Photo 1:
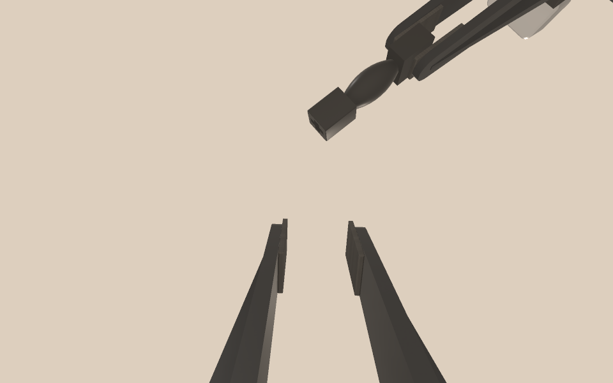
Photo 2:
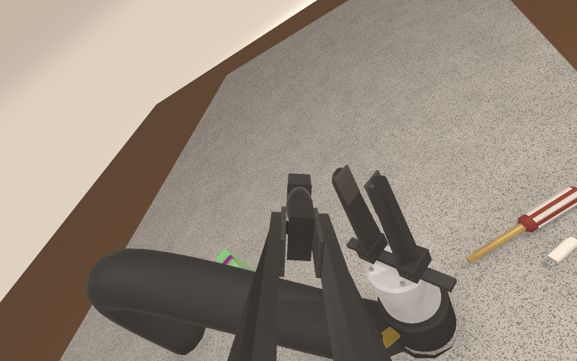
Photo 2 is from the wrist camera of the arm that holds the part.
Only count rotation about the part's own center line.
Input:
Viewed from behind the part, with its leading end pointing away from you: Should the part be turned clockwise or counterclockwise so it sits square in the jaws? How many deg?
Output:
0 degrees
